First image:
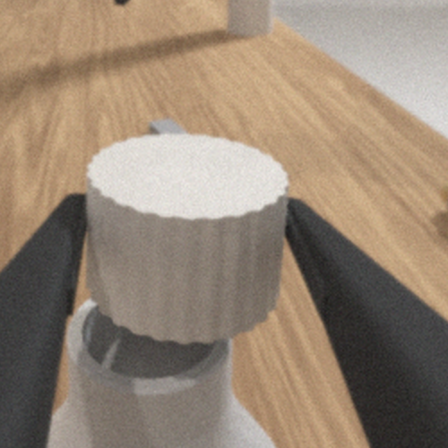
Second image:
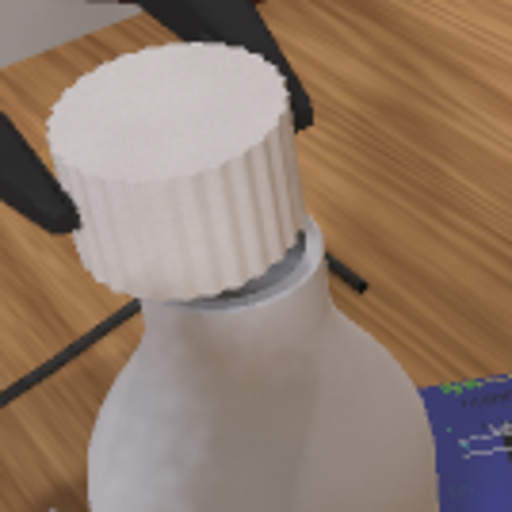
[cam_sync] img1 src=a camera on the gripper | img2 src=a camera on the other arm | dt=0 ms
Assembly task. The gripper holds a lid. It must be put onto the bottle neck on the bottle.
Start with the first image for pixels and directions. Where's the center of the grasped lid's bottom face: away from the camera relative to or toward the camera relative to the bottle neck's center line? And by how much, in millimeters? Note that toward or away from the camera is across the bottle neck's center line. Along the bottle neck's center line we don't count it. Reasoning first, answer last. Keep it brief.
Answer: The first image: leading end at [182, 278], bottle neck at [149, 327]
The second image: leading end at [190, 222], bottle neck at [228, 248]
Let g be the gap along the axis, d the offset away from the first image's camera, and s the offset to the right in the first image
s ≈ 6.2 mm
In the first image it looks 8.4 mm out along the axis: 0.78 g + 0.62 d - 0.02 s = 8.4
In the second image it looks 4.9 mm out along the axis: 0.8 g - 0.57 d - 0.21 s = 4.9
Solving: g = 9.3 mm, d = 2.1 mm
Answer: Away, 2.1 mm

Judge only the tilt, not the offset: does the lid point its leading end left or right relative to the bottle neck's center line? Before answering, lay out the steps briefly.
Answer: Leading end at [182, 278]
20 mm back along its center line: [186, 179]
If it were straight, that would be at [182, 180]
The difference has a component of 4.4 px right
At about 5.52 px/mm, that's 4.4 / 5.52 = 0.8 mm
Its upper end leans asin(0.8 / 20) = 2° that way, so its leading end points left
Answer: Left

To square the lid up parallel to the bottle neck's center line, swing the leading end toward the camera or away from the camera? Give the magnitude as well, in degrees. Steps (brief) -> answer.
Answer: If it were straight, the lid would be seen about 55° from end-on
It's seen about 57° from end-on
Its upper end leans 57 - 55 = 2° away from the camera, so its leading end points toward the camera
Answer: Away, 2°
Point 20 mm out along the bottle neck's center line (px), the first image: [148, 232]
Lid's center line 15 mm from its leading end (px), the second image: [174, 145]
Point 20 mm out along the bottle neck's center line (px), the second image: [212, 146]
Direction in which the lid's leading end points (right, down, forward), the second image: [0.13, 0.83, 0.54]
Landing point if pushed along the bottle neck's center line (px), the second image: [198, 268]
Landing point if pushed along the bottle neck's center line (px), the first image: [182, 320]

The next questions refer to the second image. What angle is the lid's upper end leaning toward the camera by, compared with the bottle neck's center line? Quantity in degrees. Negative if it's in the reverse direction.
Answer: 2
